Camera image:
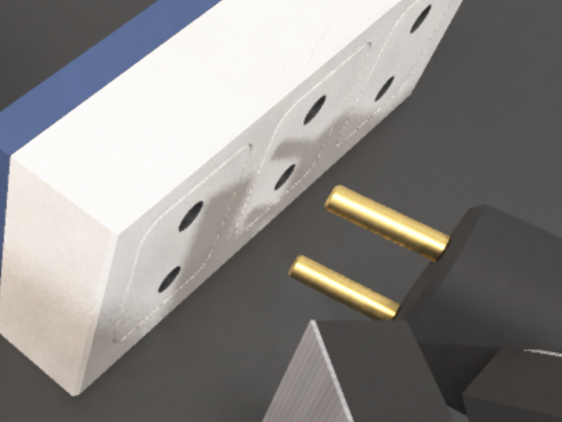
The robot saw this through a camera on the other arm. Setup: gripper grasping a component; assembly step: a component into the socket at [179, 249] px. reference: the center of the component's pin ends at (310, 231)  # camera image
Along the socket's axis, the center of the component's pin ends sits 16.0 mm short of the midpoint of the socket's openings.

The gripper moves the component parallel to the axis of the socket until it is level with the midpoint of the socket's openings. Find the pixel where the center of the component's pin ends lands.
(233, 180)
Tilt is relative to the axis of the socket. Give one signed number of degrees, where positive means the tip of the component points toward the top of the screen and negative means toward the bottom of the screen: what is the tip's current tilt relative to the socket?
-8
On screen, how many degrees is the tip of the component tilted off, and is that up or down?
8°, down
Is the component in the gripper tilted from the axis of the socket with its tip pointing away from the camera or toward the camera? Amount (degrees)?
toward, 7 degrees
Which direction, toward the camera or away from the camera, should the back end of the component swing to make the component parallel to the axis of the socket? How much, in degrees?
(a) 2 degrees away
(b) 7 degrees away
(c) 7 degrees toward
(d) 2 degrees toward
c
